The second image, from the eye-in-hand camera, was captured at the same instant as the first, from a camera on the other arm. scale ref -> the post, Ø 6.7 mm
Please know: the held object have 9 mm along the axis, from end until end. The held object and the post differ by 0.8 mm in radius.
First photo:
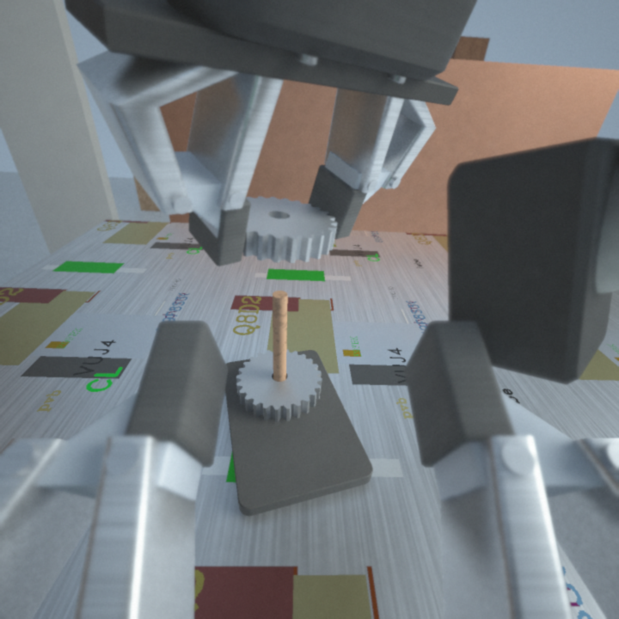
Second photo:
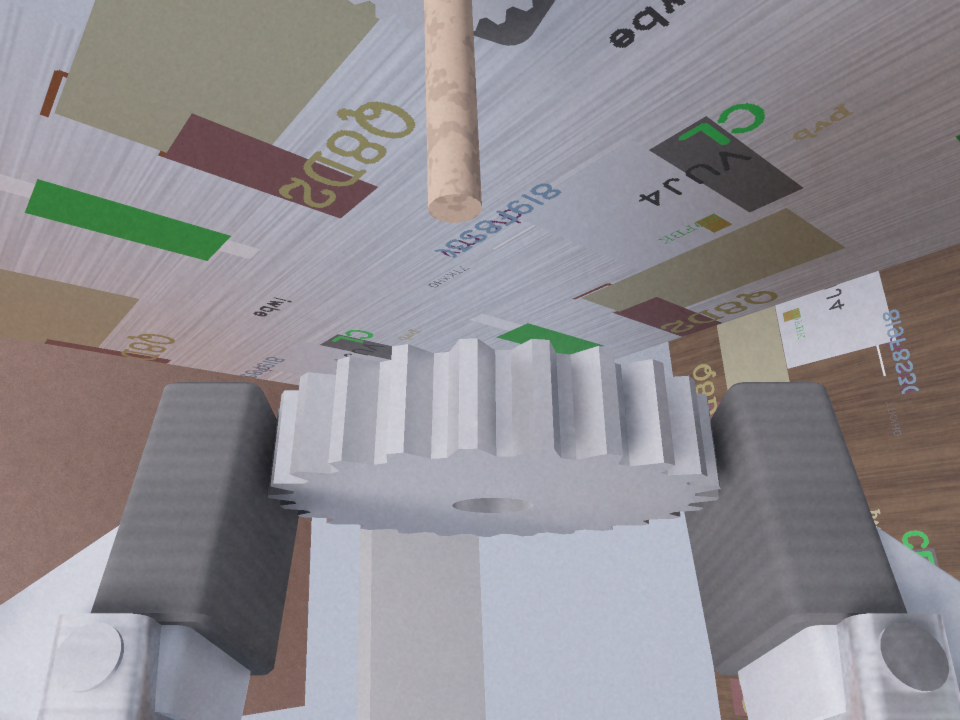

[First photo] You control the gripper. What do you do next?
Tilt the held object's rear end 4 degrees to the left and 2 degrees further from the camera, pivoting on its leading end. Shift the held object 1 mm to the right and 4 mm further from the camera. Then push it straight on.
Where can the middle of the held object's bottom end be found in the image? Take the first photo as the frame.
[277, 236]
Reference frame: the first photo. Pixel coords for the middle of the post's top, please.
[279, 294]
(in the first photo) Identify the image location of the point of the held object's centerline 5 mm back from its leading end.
[278, 224]
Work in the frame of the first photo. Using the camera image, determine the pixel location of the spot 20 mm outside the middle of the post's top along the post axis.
[280, 252]
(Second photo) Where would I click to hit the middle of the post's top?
[455, 209]
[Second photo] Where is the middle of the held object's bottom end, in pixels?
[492, 424]
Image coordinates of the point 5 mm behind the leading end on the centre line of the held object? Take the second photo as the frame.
[492, 469]
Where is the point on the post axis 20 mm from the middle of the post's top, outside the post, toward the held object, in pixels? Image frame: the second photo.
[460, 361]
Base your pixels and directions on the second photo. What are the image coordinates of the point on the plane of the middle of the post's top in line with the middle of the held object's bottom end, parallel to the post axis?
[481, 198]
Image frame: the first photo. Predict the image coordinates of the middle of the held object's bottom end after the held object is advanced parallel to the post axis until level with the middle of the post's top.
[277, 298]
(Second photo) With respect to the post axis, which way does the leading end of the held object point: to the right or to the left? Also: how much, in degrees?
Right, 2 degrees
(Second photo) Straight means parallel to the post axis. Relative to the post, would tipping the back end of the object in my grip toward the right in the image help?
Yes
